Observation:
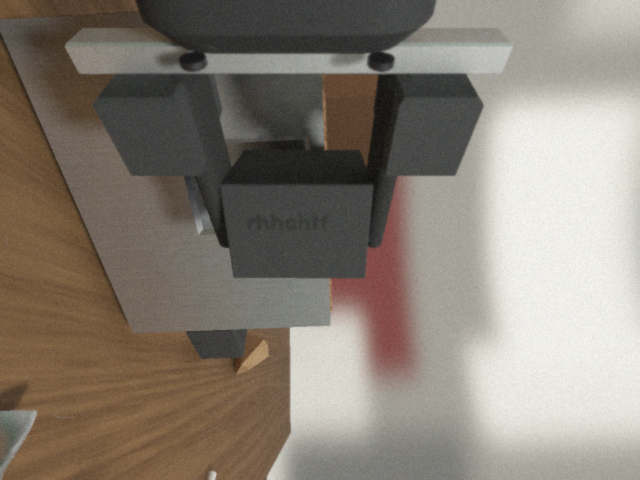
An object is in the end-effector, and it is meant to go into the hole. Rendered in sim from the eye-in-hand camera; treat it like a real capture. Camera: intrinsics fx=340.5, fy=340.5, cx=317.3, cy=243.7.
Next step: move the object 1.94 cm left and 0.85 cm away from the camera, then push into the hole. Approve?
Not yet. Roll the object 3 degrees counterclockwise, as seen from its rear end. Then make that move, and guide it straight in.
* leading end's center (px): (303, 190)
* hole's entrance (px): (249, 189)
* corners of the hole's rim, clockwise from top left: (181, 146), (304, 140), (310, 226), (202, 231)
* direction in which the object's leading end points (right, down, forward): [0.00, -0.50, 0.86]
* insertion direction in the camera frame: [0.00, -0.51, 0.86]
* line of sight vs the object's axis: 21 degrees
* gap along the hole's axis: 0.65 cm
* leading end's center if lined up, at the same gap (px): (246, 195)
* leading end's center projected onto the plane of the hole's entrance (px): (303, 183)
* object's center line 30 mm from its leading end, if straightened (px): (299, 227)
